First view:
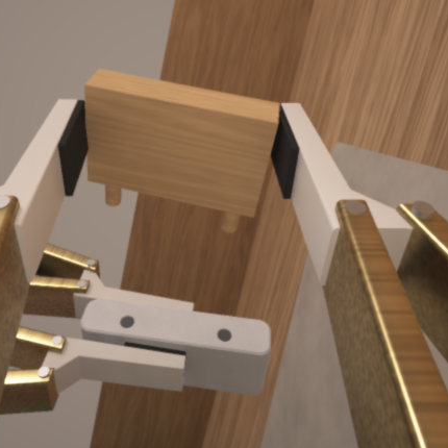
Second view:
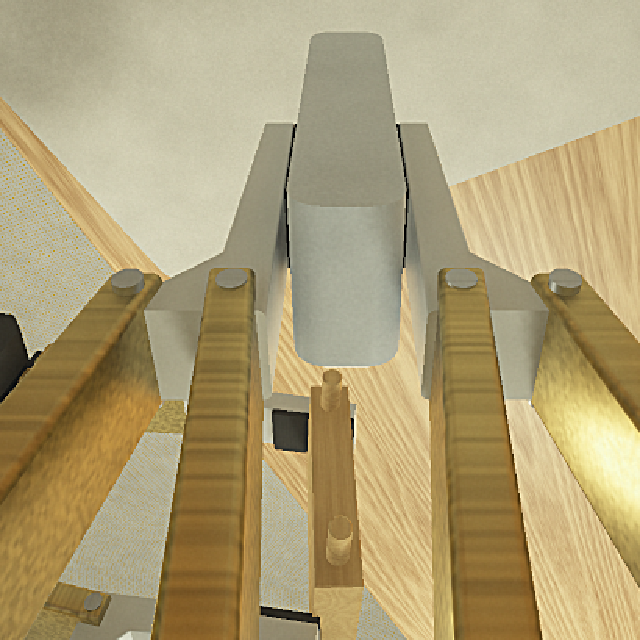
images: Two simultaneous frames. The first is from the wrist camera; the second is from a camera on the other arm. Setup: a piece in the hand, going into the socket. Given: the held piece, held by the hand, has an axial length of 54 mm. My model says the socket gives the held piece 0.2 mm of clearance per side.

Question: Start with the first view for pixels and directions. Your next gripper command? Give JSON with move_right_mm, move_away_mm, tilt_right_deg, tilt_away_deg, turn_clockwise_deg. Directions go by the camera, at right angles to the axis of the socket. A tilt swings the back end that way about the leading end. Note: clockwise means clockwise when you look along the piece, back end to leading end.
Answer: {"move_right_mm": 2.6, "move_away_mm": 0.5, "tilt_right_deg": -4, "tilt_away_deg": 4, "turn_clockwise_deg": -4}

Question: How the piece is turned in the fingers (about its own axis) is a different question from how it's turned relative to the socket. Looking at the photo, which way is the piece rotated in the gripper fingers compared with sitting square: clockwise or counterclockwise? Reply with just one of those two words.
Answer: clockwise

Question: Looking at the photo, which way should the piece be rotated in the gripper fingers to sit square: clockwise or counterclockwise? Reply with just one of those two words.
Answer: counterclockwise
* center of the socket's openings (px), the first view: [175, 328]
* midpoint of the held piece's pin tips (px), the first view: [170, 215]
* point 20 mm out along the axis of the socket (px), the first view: [175, 299]
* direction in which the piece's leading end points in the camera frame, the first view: [-0.10, 0.81, 0.58]
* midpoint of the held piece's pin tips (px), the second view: [336, 443]
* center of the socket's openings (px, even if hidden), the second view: [338, 226]
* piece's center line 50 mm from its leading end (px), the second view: [327, 541]
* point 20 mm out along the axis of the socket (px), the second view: [338, 295]
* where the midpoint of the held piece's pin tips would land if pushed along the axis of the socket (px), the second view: [334, 232]
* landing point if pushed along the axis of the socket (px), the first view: [169, 329]
